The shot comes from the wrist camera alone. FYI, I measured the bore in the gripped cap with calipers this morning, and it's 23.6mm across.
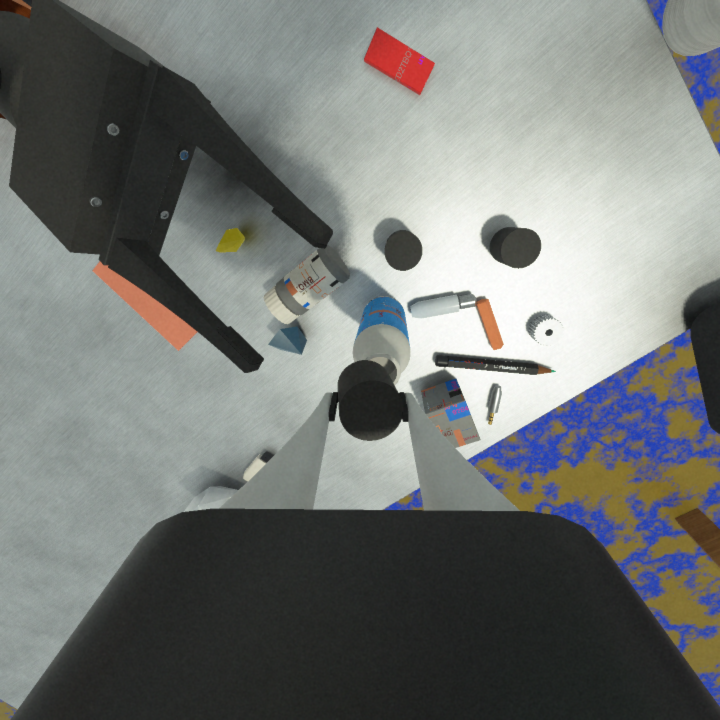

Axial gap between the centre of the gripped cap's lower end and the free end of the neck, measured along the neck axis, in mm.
18.8 mm
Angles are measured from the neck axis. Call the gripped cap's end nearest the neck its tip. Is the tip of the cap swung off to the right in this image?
No.
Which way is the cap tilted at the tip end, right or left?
Left
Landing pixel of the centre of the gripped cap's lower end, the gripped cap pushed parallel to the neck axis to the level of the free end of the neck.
(366, 371)
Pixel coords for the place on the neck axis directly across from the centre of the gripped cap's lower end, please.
(379, 387)
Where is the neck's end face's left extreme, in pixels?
(360, 370)
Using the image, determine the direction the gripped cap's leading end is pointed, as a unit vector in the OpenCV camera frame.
[-0.09, -0.26, 0.96]
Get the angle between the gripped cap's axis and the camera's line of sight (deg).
20°
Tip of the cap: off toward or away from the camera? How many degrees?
Away, 7°
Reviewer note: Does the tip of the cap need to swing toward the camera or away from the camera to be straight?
The tip needs to swing 7° toward the camera.
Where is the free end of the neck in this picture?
(380, 372)
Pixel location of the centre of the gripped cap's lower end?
(364, 385)
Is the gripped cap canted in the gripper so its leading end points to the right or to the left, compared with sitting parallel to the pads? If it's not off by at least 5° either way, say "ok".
Left
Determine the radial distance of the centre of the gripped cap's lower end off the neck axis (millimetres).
7.4 mm
